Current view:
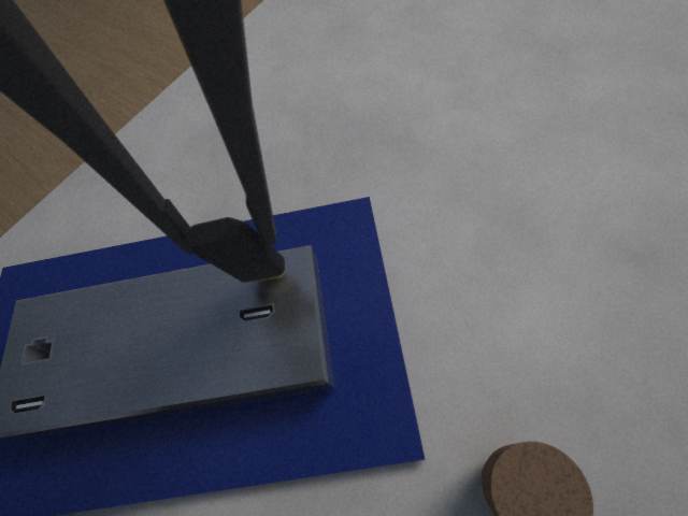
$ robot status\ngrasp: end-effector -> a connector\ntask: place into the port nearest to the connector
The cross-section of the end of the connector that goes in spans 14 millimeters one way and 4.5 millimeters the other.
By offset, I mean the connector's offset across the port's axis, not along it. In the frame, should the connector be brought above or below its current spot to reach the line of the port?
Below
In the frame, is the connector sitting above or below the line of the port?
Above
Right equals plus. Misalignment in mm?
5.7 mm
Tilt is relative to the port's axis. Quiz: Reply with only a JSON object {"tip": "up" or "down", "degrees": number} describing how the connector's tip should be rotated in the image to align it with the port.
{"tip": "down", "degrees": 6}
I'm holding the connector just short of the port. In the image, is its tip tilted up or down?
Up
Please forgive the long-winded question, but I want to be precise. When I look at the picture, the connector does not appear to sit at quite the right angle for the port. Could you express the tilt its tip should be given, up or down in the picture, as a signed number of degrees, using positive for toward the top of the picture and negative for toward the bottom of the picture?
-6°
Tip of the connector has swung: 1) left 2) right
2
